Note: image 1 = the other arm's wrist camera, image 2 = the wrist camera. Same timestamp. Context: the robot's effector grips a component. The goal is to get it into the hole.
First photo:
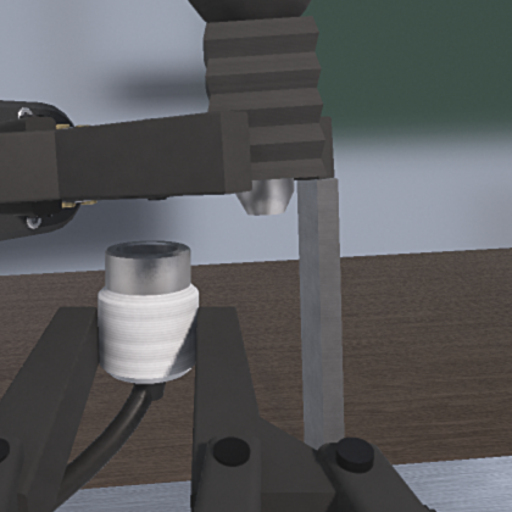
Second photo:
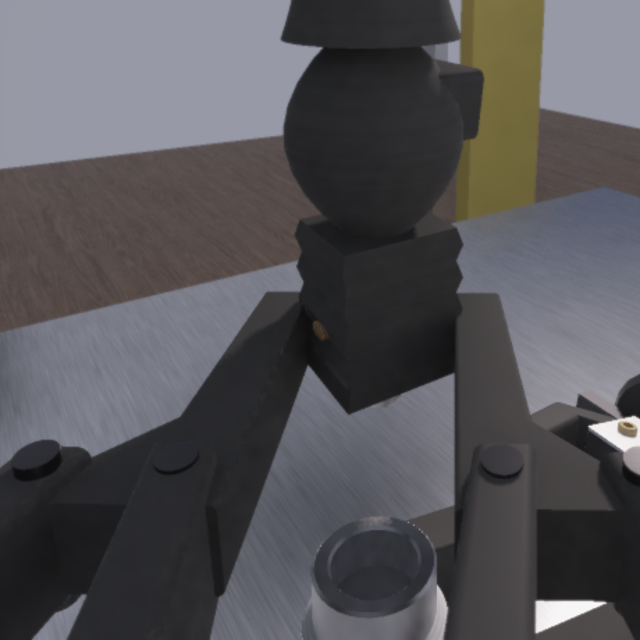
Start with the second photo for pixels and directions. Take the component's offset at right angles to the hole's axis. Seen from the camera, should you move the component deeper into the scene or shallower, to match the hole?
Shallower
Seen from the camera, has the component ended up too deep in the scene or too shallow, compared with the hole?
Too deep
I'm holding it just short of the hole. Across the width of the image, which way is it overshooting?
To the right.
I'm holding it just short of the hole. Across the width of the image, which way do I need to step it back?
To the left.
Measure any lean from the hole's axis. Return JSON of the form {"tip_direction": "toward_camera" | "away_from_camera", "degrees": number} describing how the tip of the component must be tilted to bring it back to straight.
{"tip_direction": "toward_camera", "degrees": 4}
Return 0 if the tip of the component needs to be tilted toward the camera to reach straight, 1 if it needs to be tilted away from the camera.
0
